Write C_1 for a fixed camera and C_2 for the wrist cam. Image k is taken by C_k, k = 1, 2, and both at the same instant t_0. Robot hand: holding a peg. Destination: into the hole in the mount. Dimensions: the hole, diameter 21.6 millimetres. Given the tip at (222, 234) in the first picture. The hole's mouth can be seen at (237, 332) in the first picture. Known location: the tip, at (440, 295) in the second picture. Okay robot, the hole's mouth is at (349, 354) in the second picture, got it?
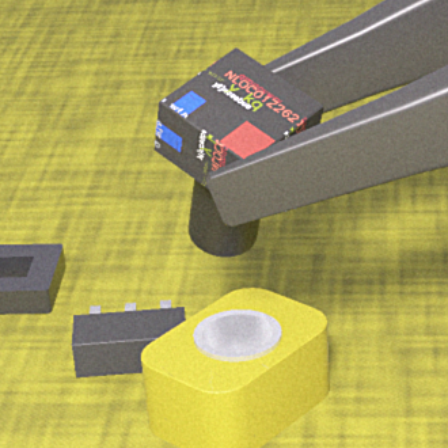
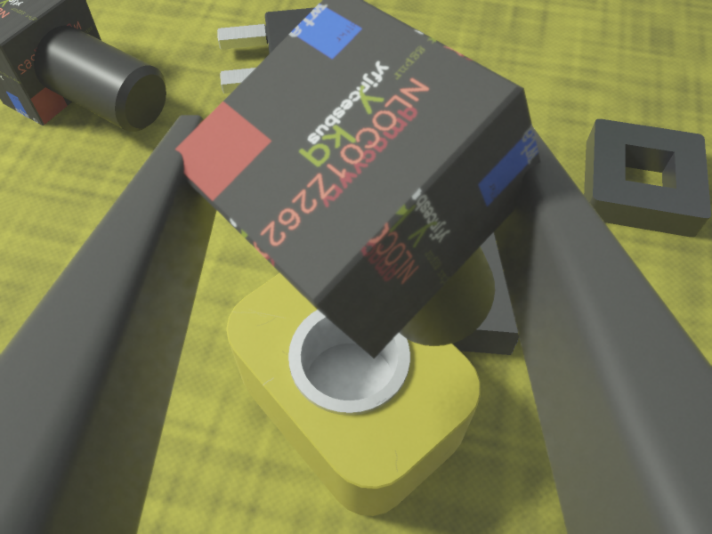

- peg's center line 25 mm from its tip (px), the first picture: (230, 178)
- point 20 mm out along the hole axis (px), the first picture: (233, 276)
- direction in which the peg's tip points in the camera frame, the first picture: [-0.09, 0.62, 0.78]
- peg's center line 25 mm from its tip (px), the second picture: (401, 238)
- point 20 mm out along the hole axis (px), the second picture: (349, 310)
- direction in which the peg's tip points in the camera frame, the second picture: [0.35, 0.40, 0.84]
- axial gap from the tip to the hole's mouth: 24.8 mm
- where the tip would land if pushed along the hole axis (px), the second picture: (428, 351)
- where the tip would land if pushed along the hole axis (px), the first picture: (227, 304)
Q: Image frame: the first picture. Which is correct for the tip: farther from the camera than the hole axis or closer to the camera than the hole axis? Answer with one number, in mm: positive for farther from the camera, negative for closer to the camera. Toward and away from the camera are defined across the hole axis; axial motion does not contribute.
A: 17.3
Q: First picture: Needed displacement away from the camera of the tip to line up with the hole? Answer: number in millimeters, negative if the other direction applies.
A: -17.3
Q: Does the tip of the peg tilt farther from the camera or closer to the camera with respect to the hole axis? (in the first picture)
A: farther
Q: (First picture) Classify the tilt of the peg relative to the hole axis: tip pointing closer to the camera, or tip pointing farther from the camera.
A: farther
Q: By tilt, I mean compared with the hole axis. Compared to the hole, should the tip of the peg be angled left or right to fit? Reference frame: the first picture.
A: Right.
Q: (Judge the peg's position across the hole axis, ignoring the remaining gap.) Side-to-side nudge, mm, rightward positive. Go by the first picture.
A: 2.5 mm
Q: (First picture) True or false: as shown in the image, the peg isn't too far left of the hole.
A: False
